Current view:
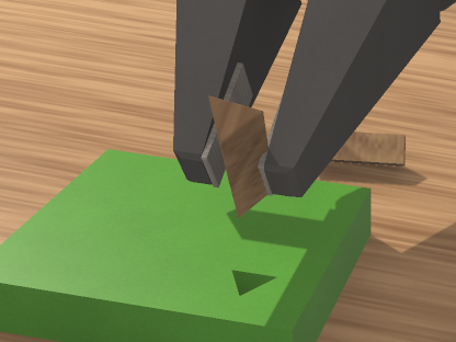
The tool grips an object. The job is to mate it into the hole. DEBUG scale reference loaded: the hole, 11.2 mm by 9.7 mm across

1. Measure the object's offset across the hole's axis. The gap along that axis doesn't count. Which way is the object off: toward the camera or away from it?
Away from the camera, 3.7 mm.

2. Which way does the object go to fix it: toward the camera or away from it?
Toward the camera, 3.7 mm.

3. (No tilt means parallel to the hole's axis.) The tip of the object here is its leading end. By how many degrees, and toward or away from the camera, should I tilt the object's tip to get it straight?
32 degrees, toward the camera.

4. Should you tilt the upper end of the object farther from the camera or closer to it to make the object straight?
farther

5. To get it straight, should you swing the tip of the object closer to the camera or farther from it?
closer

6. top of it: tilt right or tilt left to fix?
right

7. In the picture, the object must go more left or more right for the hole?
More left
